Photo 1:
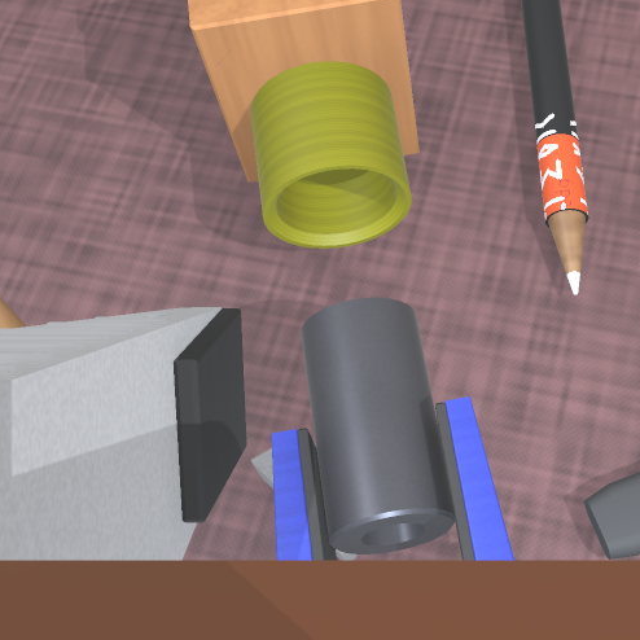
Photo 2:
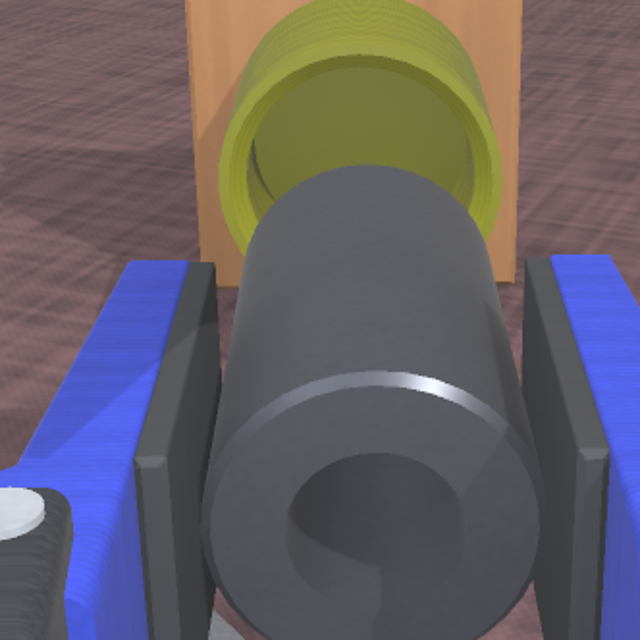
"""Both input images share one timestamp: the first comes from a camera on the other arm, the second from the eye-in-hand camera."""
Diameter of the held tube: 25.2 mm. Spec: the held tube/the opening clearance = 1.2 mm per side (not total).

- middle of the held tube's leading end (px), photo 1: [359, 326]
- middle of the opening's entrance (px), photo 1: [338, 209]
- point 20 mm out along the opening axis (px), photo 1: [349, 284]
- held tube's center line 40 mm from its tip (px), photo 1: [388, 503]
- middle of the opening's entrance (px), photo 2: [361, 183]
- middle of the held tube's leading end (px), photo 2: [367, 283]
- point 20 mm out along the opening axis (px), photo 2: [361, 244]
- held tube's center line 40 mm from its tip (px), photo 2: [374, 487]
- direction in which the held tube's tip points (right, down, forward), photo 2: [-0.05, -0.38, 0.92]
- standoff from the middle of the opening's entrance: 30 mm
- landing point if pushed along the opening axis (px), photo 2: [366, 185]
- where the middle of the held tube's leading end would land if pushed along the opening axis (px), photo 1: [340, 209]
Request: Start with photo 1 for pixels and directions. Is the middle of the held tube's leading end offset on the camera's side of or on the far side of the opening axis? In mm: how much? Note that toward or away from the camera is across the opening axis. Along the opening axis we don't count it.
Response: 0 mm
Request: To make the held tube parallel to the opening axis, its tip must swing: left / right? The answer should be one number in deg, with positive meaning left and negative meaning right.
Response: -0.4
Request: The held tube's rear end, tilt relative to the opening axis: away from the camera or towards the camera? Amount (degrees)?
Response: 0.0°
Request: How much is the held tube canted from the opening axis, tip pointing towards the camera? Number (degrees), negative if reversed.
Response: 0.0
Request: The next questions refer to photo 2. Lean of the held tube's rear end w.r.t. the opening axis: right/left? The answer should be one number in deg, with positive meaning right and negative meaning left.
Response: 0.4
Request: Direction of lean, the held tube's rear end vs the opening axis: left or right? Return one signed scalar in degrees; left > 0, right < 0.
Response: -0.4
